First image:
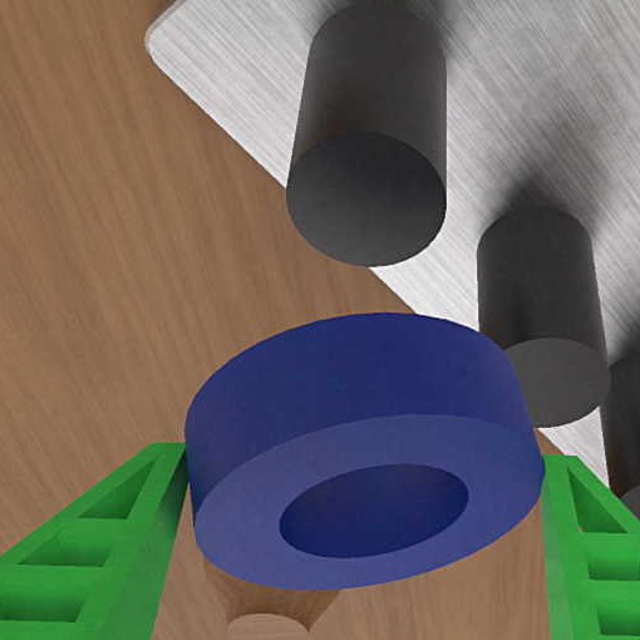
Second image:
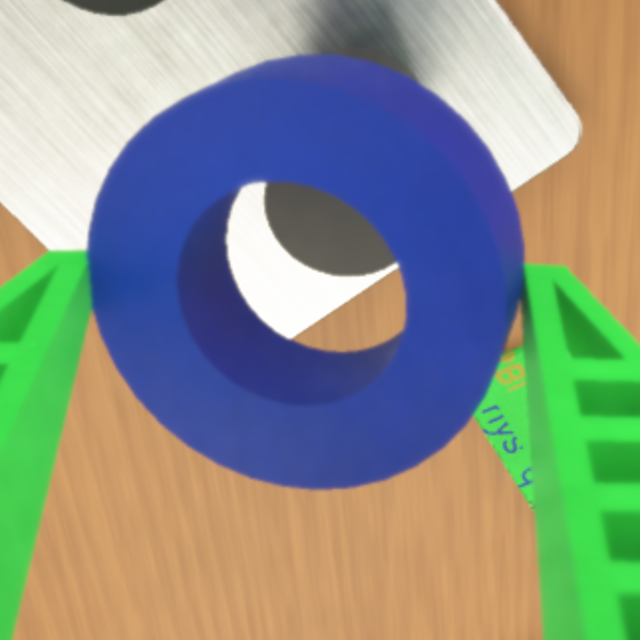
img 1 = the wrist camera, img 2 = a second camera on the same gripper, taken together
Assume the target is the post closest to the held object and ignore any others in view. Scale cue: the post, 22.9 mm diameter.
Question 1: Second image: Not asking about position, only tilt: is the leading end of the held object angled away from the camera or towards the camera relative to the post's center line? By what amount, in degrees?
Away, 7 degrees
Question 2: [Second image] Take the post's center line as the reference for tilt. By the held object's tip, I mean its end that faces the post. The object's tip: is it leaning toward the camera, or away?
away
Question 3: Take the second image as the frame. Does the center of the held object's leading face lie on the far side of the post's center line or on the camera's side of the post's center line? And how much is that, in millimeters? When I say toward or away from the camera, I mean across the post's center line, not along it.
Camera's side, 9.5 mm
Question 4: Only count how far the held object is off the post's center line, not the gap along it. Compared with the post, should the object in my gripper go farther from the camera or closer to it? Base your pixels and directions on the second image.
It should go farther from the camera.
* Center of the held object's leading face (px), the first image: [356, 420]
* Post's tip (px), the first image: [366, 204]
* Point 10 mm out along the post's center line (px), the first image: [363, 249]
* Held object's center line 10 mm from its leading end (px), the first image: [369, 486]
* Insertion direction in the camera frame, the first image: [-0.01, -0.80, 0.60]
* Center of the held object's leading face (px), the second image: [329, 252]
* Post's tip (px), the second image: [346, 205]
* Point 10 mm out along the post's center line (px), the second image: [341, 237]
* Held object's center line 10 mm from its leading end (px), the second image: [301, 283]
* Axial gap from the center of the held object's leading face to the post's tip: 32.6 mm
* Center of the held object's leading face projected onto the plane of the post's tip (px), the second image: [346, 140]
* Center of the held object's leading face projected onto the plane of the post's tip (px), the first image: [368, 257]
